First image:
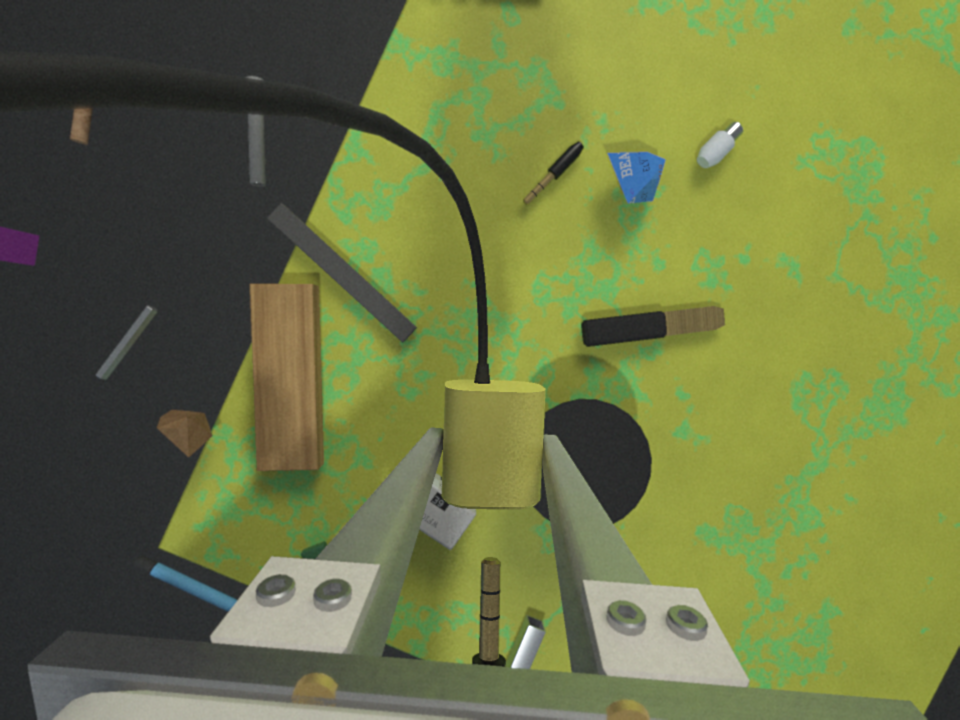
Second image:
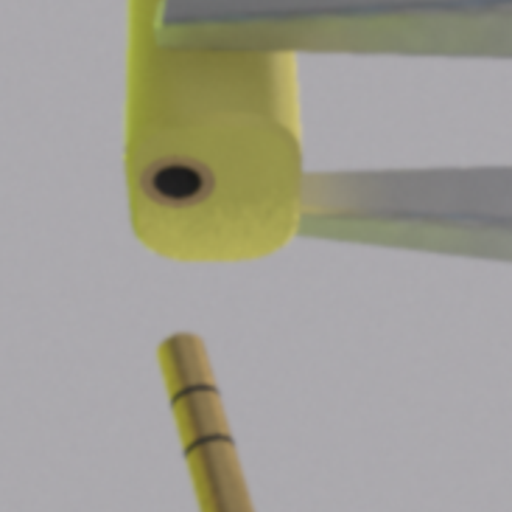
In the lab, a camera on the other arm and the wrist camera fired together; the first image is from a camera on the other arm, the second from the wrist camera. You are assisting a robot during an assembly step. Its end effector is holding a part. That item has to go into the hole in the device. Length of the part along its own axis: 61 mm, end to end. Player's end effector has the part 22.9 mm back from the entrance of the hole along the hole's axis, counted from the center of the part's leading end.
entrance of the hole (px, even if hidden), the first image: (478, 489)
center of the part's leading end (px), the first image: (491, 558)
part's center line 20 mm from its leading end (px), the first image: (489, 625)
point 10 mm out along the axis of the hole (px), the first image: (476, 520)
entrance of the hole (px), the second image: (177, 182)
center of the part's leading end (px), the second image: (178, 342)
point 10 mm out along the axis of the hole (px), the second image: (177, 239)
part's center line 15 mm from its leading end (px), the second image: (206, 438)
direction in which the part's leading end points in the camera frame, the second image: [-0.27, -0.81, 0.51]
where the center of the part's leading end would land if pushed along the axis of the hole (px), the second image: (178, 207)
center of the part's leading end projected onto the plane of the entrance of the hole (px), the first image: (493, 489)
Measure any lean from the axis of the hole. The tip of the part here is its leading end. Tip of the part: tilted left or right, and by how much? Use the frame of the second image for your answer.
Left by 13°
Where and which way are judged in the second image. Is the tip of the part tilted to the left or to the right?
The tip is tilted to the left.
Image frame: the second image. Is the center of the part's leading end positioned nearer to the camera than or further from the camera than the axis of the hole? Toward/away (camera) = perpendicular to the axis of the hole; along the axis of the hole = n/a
further
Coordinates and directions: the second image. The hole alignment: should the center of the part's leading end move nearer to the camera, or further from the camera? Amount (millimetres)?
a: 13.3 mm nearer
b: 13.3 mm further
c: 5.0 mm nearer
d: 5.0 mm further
c
